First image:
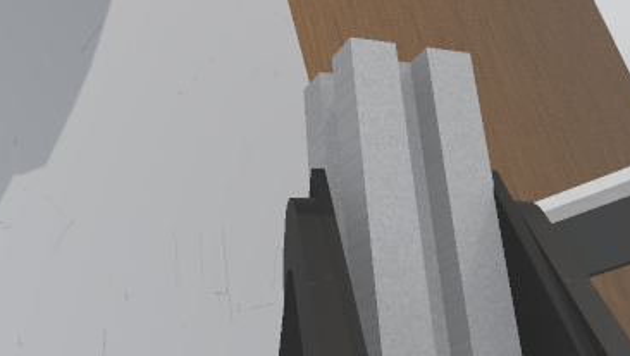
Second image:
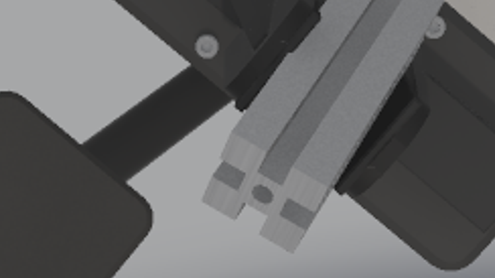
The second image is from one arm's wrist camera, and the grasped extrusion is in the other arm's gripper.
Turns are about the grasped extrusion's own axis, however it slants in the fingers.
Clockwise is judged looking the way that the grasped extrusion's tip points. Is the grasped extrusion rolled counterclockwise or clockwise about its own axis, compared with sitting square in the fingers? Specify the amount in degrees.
Clockwise, 14 degrees

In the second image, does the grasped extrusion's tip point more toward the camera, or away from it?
Toward
